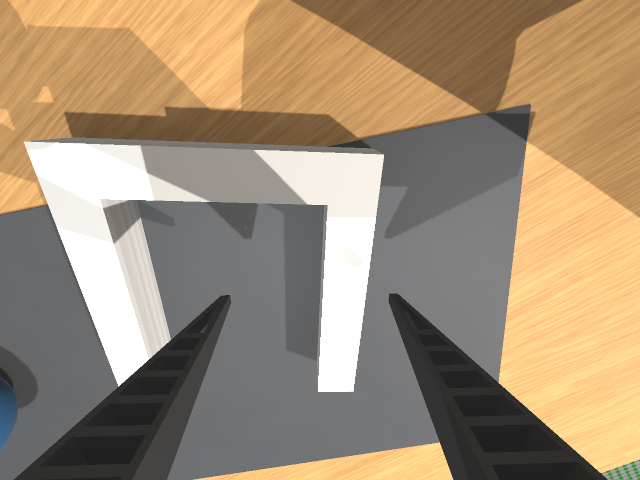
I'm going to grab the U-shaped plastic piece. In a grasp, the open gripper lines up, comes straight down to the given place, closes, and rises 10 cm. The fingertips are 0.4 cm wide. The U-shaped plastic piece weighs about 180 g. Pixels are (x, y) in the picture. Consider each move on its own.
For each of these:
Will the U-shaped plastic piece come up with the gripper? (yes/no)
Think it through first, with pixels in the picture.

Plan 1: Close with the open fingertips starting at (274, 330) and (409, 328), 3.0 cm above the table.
Way in: clear.
Between the pads: nothing. They close 0.6 cm short of it.
Answer: no

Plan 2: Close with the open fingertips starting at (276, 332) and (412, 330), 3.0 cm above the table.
Way in: clear.
Between the pads: nothing. They close 0.7 cm short of it.
Answer: no
